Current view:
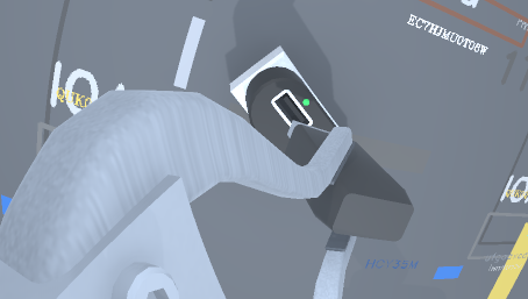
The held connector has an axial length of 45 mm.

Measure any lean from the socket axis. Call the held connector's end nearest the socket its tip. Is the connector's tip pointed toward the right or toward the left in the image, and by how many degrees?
Toward the left, 3°

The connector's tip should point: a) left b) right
b

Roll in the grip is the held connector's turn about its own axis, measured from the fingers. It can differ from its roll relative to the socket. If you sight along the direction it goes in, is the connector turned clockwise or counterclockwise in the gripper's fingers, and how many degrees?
Clockwise, 29 degrees

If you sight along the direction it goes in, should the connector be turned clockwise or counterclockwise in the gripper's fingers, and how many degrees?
Counterclockwise, 29 degrees

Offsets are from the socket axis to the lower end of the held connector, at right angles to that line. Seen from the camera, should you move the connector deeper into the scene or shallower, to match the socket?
Shallower

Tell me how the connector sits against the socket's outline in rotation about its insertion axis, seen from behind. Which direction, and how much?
Counterclockwise, 31 degrees

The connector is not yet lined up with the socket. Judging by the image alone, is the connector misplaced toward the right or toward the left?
Toward the right

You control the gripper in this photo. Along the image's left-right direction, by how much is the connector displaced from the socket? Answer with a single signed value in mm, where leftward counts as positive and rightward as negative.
-1.4 mm

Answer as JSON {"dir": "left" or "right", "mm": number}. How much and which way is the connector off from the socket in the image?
{"dir": "right", "mm": 1.4}
